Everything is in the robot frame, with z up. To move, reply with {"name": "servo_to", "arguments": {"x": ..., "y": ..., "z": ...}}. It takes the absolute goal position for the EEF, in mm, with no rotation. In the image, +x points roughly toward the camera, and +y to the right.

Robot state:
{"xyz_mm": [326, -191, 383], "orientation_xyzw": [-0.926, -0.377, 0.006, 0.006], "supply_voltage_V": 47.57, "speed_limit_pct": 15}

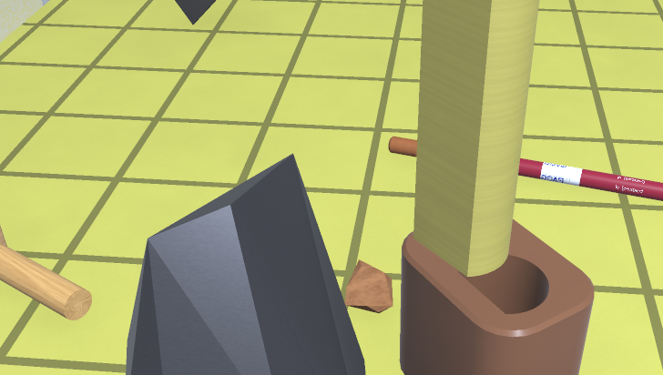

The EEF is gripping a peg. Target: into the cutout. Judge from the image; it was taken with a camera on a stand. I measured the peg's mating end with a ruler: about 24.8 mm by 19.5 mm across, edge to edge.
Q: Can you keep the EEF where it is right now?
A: {"name": "servo_to", "arguments": {"x": 326, "y": -191, "z": 383}}

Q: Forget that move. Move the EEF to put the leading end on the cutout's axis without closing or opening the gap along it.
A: {"name": "servo_to", "arguments": {"x": 317, "y": -178, "z": 383}}
